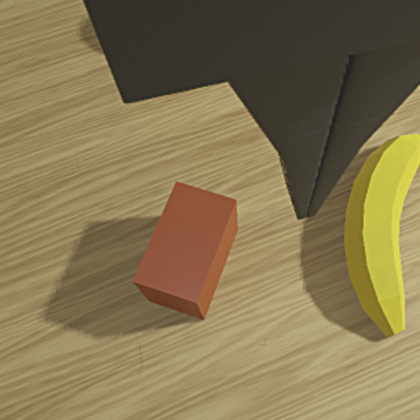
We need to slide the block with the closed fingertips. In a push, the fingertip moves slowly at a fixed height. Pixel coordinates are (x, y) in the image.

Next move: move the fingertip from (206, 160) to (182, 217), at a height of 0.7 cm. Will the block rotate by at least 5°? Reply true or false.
true
